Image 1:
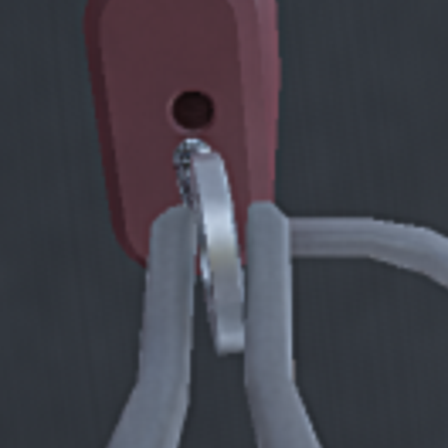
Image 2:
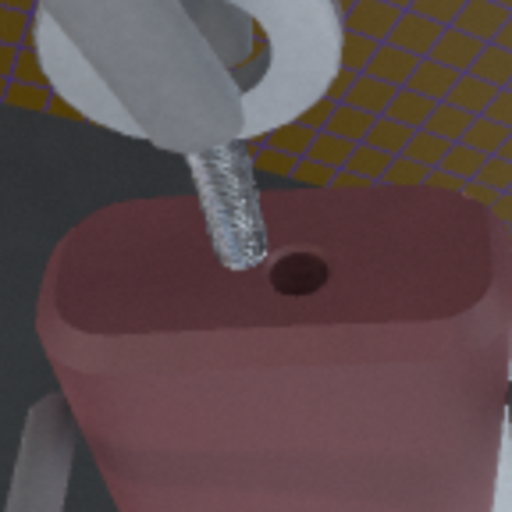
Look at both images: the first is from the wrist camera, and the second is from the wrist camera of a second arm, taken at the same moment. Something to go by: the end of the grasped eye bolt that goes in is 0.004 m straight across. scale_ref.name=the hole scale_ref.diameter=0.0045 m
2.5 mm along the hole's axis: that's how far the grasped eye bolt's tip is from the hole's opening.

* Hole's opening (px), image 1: (191, 112)
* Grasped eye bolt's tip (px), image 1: (191, 155)
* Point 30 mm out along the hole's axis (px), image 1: (156, 245)
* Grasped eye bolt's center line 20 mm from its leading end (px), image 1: (213, 240)
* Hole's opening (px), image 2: (298, 269)
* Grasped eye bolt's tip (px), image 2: (241, 248)
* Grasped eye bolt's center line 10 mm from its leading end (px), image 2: (220, 167)
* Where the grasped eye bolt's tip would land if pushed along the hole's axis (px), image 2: (246, 270)
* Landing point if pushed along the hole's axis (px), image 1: (194, 146)
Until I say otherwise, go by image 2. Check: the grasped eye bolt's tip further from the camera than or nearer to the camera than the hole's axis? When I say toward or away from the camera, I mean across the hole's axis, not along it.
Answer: Further
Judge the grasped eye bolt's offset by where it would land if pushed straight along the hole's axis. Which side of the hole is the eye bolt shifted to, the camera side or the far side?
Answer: The far side, 1 mm.
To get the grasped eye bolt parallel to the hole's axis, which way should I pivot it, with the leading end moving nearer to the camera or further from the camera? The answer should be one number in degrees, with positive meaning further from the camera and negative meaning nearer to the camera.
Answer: -11
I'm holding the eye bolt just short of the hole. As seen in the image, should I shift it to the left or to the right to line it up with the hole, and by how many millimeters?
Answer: To the right, 4 mm
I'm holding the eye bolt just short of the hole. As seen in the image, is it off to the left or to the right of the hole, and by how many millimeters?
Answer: To the left, 4 mm
